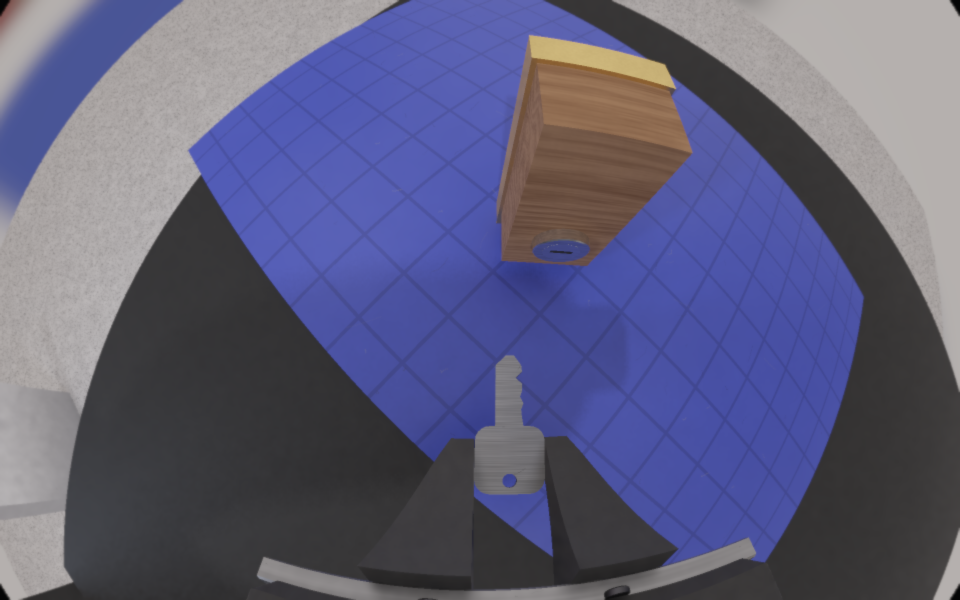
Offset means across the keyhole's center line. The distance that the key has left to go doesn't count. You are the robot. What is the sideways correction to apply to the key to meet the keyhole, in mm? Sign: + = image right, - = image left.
+17.6 mm
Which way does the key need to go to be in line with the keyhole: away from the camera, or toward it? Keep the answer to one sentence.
It needs to go away from the camera.
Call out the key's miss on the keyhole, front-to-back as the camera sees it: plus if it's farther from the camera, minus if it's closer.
-16.6 mm
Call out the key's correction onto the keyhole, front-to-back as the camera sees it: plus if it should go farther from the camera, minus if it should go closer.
+16.6 mm
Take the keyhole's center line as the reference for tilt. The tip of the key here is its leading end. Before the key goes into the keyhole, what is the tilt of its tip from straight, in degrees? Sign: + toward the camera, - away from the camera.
-11°
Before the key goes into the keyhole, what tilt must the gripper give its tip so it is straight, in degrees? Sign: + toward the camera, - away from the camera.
+11°
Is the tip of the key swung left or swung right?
It's swung left.
